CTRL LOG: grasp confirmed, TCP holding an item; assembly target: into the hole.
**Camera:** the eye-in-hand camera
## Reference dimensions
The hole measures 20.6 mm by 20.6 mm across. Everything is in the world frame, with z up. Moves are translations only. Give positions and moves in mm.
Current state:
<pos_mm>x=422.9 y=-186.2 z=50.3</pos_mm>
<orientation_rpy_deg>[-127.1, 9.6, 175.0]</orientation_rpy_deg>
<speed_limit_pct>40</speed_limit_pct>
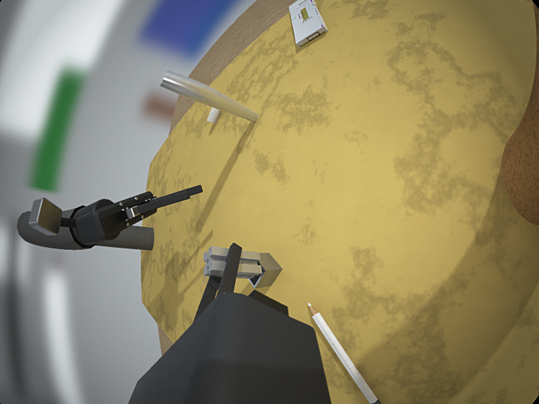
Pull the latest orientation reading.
[-127.1, 9.6, 175.0]

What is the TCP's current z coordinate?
50.3

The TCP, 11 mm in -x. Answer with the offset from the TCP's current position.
x=-11.0 y=0.0 z=0.0
